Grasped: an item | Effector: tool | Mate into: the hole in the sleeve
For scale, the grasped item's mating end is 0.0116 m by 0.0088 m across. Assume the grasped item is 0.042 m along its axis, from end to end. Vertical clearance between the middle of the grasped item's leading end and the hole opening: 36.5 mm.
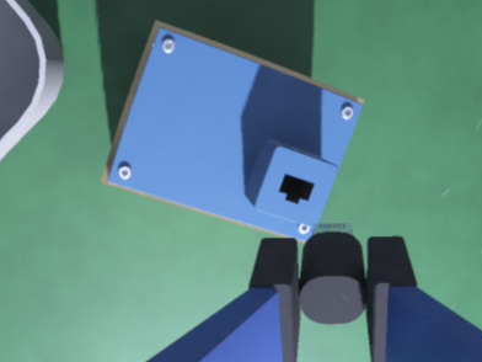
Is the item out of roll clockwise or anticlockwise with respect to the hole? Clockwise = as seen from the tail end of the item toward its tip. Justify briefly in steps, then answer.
Across its tip, its midline runs from (313, 233) to (351, 232)
Matched to the hole, that would run from (314, 226) to (349, 239)
So it's rolled about 23° anticlockwise
Final answer: Anticlockwise
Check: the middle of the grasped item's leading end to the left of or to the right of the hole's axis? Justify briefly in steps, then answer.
Tip at (332, 232), hole at (296, 187)
Gap along the axis ≈ 36.5 mm
Pushed straight in, it lands at (300, 204)
Its miss has a component of 3.6 px to the right
Scale that way ≈ 2.68 px/mm
Offset = 3.6 / 2.68 = 1.3 mm
Final answer: Right
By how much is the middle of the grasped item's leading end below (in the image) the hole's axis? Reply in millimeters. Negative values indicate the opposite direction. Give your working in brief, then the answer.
Tip at (332, 232), hole at (296, 187)
Gap along the axis ≈ 36.5 mm
Pushed straight in, it lands at (300, 204)
Its miss has a component of 17.7 px toward the bottom of the picture
Scale that way ≈ 2.69 px/mm
Offset = 17.7 / 2.69 = 6.6 mm
Final answer: 6.6
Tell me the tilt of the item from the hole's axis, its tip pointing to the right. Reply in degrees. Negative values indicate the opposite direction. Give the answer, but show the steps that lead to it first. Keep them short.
Tip at (332, 232)
30 mm back along its center line: (332, 278)
If it were straight, that would be at (368, 265)
The difference has a component of 34.1 px to the left
At about 3.68 px/mm, that's 34.1 / 3.68 = 9.3 mm
Its tail end leans asin(9.3 / 30) = 18° that way, so its tip points to the right
Final answer: 18
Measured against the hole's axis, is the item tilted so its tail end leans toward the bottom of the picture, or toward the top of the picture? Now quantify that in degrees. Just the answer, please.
6 degrees down
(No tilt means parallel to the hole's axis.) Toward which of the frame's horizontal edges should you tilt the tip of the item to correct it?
Toward the bottom edge
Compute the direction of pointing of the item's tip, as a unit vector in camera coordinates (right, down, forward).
[-0.01, -0.37, 0.93]
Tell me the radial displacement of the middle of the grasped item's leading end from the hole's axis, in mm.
6.7
